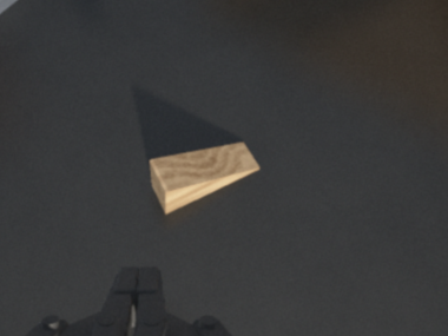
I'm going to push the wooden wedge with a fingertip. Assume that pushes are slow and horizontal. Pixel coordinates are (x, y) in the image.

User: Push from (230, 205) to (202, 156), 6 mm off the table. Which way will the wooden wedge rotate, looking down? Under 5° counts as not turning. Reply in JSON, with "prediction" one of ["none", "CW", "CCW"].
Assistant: {"prediction": "CCW"}
